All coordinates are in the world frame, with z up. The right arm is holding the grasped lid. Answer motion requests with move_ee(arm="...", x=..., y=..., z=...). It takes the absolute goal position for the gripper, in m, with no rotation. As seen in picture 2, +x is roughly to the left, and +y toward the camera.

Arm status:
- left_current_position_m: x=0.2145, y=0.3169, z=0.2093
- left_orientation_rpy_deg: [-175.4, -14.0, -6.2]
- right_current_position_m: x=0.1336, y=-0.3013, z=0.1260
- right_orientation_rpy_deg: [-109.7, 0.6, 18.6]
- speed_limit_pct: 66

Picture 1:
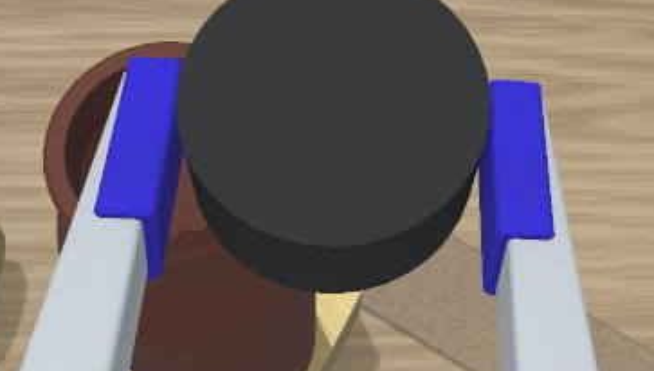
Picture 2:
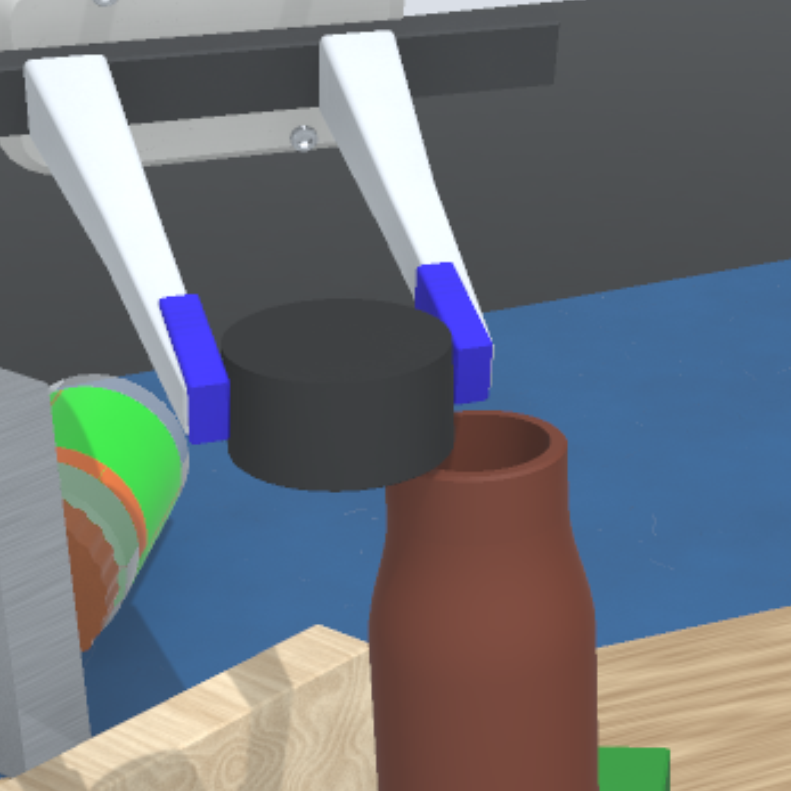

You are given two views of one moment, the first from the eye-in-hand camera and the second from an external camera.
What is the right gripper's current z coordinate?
0.1260 m

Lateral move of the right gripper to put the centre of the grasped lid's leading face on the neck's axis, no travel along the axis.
move_ee(arm="right", x=0.1136, y=-0.3068, z=0.1260)
